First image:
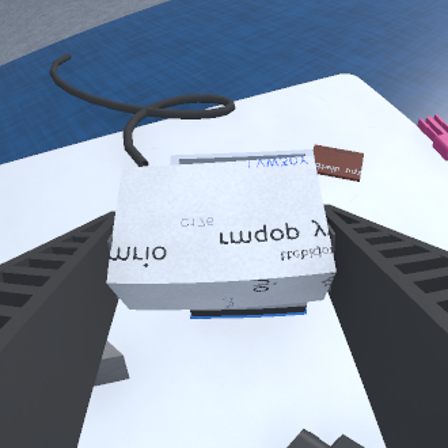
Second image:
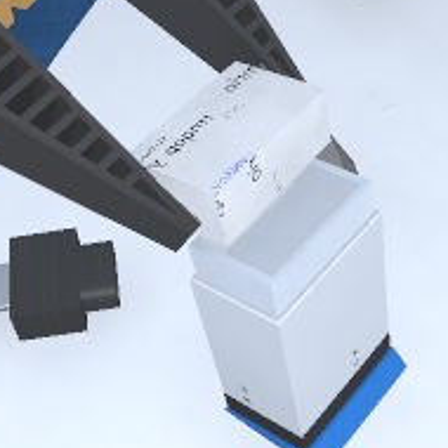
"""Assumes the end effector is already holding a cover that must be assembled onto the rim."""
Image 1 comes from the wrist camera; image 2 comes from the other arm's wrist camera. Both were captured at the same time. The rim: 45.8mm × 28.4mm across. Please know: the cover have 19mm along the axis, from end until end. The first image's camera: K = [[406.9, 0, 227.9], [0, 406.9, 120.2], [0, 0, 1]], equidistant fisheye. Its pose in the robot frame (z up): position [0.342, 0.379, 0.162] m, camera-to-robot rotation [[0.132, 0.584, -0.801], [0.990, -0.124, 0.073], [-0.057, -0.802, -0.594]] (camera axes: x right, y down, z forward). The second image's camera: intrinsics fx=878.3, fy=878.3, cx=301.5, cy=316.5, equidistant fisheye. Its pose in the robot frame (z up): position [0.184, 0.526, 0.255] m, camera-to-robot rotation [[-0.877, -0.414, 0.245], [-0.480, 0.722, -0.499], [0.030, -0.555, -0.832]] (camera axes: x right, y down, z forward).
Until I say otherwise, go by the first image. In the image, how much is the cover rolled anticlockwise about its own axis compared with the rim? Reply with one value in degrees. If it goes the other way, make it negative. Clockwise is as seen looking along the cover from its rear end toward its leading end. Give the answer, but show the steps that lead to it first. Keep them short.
Across its leading end, its midline runs from [134, 255] to [314, 245]
Matched to the rim, that would run from [134, 253] to [314, 248]
So it's rolled about 2° anticlockwise
Answer: 2
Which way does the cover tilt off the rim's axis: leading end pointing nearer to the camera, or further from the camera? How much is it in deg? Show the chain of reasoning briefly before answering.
Leading end at [223, 252]
10 mm back along its center line: [220, 235]
If it were straight, that would be at [220, 236]
The difference has a component of 0.1 px further from the camera
At about 3.52 px/mm, that's 0.1 / 3.52 = 0.0 mm
Its rear end leans asin(0.0 / 10) = 0° that way
Answer: 0°
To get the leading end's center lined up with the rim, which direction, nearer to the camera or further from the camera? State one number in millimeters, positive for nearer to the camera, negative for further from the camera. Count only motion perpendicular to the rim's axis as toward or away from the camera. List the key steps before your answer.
The first image: leading end at [223, 252], rim at [243, 189]
The second image: leading end at [237, 174], rim at [281, 211]
Let g be the gap along the axis, d the offset away from the first image's camera, and s the offset to the right in the first image
s ≈ -7.2 mm
In the first image it looks -17.0 mm out along the axis: 0.56 g + 0.83 d + 0.04 s = -17.0
In the second image it looks 12.8 mm out along the axis: 0.73 g - 0.44 d - 0.52 s = 12.8
Solving: g = 0.2 mm, d = -20.3 mm
Answer: -20.3
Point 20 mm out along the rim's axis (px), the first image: [240, 146]
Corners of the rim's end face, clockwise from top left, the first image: [170, 155], [312, 149], [326, 226], [163, 233]
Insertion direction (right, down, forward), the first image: [0.06, 0.69, 0.72]
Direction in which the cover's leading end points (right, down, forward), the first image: [0.06, 0.69, 0.72]
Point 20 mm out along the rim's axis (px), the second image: [271, 155]
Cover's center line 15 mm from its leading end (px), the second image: [228, 134]
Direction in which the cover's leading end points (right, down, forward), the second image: [0.11, 0.63, 0.77]
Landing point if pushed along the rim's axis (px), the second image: [237, 174]
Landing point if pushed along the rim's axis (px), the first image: [223, 253]
